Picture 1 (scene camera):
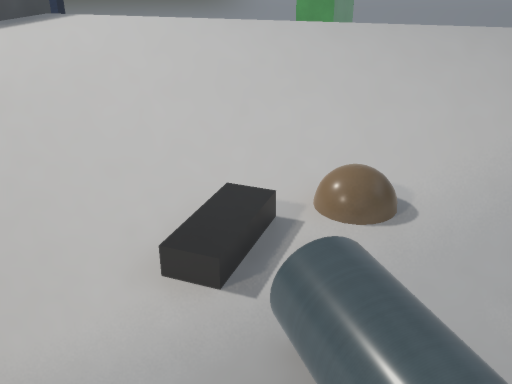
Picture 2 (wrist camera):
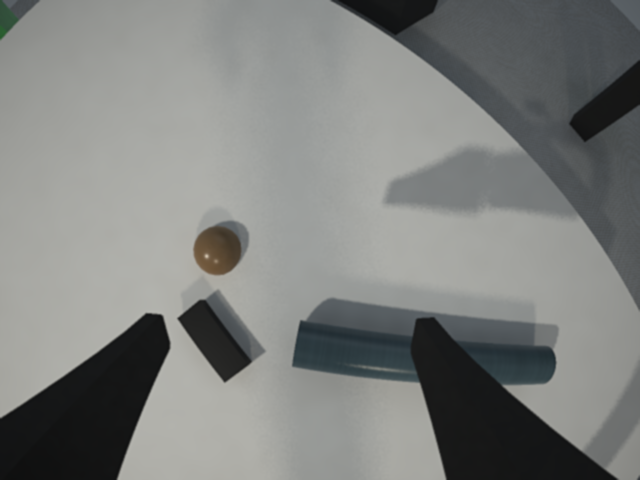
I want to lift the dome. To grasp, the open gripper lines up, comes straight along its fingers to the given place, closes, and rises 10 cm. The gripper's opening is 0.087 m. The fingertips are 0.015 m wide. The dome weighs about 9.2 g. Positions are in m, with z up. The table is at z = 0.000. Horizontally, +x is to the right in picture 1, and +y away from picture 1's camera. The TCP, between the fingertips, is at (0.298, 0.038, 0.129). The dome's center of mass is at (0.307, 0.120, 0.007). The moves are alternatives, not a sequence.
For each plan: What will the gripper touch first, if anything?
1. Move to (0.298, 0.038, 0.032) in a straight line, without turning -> Nothing
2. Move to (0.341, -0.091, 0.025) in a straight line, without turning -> The rod
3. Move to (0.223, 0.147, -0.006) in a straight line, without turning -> The eraser
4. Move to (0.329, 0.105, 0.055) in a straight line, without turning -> Nothing
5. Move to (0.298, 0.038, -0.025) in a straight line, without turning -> The rod
